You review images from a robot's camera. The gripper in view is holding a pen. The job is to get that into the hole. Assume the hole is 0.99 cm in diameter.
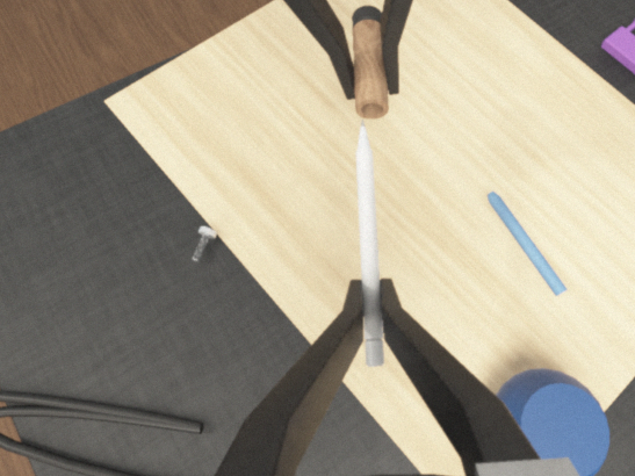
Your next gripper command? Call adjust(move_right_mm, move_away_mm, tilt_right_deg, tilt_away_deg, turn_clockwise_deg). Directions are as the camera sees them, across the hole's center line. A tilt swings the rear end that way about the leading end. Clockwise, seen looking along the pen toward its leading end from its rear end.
adjust(4.6, -0.3, 0, 0, 0)
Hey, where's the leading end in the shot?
(362, 120)
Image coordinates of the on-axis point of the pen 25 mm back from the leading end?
(365, 171)
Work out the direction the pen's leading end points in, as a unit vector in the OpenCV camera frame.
[-0.06, -0.98, 0.21]
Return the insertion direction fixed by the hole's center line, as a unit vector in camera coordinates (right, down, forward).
[-0.05, -0.98, 0.21]
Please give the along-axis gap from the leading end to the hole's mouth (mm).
5 mm
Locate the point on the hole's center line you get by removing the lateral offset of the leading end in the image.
(372, 119)
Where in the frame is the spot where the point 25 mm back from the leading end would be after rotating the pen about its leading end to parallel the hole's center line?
(364, 171)
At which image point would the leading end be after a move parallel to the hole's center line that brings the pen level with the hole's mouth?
(362, 110)
